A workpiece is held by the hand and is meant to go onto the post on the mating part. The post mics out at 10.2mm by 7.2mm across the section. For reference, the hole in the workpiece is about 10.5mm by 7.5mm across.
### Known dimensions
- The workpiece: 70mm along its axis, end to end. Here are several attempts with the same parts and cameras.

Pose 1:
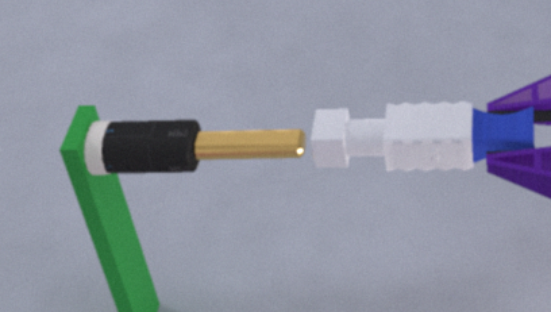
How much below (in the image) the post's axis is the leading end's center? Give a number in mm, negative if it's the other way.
-1.5
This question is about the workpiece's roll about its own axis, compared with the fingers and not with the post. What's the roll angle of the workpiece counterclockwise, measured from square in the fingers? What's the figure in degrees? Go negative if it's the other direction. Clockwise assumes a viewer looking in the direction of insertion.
0.0
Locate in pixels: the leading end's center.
(315, 138)
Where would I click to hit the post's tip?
(304, 143)
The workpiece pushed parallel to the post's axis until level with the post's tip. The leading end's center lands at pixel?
(305, 138)
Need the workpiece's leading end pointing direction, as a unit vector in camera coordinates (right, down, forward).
[-0.99, 0.03, 0.14]

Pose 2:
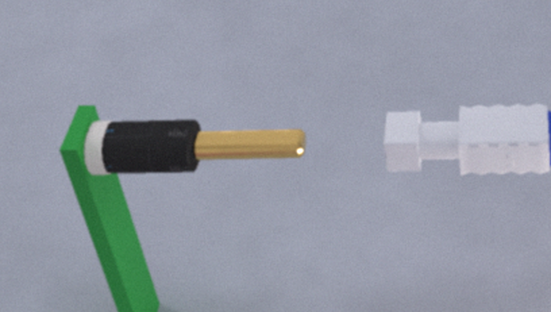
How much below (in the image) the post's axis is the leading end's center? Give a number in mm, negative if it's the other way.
0.0
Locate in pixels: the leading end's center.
(387, 141)
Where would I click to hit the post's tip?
(304, 143)
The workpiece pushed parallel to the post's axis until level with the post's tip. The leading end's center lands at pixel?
(304, 143)
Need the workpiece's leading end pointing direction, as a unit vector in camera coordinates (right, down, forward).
[-0.99, 0.04, 0.14]

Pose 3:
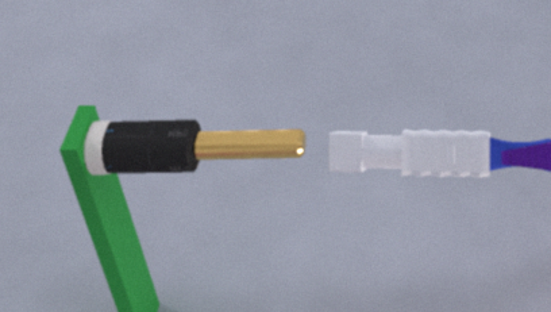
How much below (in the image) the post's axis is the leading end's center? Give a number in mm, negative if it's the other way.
2.6
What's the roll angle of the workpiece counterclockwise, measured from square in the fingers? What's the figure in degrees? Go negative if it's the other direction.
0.9
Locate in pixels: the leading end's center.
(332, 150)
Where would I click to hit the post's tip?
(304, 143)
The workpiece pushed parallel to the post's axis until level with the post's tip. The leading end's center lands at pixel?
(306, 151)
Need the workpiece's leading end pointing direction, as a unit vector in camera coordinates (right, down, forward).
[-0.99, -0.01, 0.11]

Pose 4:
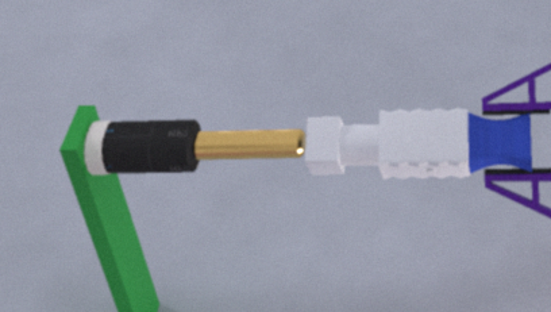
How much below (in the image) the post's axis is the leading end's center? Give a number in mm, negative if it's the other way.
1.0
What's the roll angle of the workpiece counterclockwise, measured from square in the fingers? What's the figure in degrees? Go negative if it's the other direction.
-23.3
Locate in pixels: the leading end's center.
(309, 146)
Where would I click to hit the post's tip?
(304, 143)
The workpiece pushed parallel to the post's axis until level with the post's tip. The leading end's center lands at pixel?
(302, 146)
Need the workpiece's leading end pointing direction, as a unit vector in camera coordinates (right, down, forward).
[-0.99, 0.04, 0.14]

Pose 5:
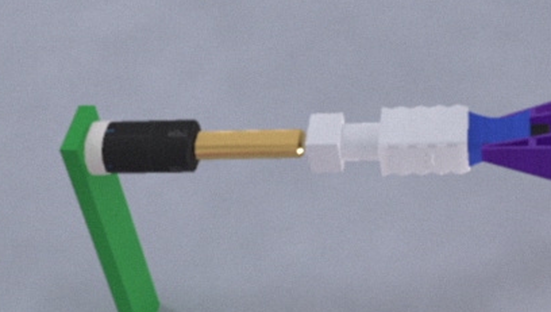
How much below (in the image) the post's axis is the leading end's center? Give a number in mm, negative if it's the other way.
-0.1
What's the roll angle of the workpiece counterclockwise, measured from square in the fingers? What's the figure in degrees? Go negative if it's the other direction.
24.2
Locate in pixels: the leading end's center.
(310, 143)
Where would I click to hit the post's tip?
(304, 143)
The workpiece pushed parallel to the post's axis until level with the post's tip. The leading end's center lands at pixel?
(304, 143)
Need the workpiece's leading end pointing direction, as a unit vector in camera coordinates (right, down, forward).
[-0.99, 0.04, 0.15]

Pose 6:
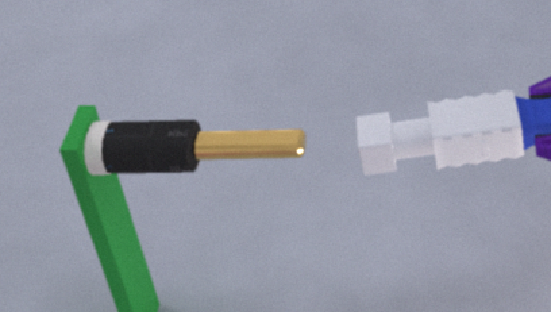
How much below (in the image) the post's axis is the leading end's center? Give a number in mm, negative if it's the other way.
1.2
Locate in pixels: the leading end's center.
(359, 145)
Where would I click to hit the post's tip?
(304, 143)
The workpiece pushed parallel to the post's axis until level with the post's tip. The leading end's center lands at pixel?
(303, 147)
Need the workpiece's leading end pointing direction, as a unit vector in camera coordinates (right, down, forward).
[-0.99, 0.15, 0.06]

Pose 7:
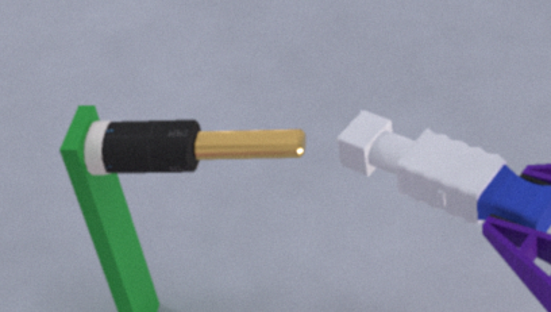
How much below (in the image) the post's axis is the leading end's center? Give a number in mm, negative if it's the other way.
-1.5
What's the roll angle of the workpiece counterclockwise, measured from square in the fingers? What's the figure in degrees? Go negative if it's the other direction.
0.0
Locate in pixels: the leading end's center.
(351, 137)
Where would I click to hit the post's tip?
(304, 143)
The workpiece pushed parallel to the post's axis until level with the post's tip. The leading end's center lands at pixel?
(303, 138)
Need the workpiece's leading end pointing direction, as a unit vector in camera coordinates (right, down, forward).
[-0.83, -0.27, 0.49]

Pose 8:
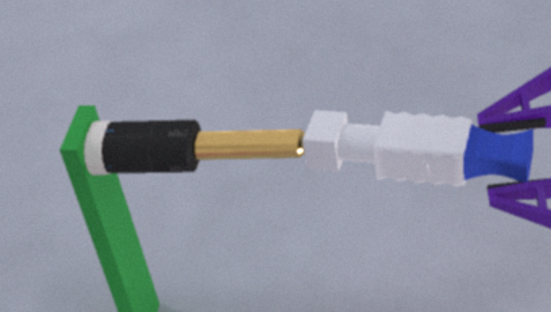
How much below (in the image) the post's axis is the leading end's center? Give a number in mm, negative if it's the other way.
-1.4
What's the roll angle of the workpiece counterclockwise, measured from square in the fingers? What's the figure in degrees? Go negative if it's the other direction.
-21.6
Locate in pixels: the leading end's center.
(310, 138)
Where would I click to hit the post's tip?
(304, 143)
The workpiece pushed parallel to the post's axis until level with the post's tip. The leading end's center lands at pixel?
(303, 139)
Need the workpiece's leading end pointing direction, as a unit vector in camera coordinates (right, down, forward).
[-0.97, -0.06, 0.24]
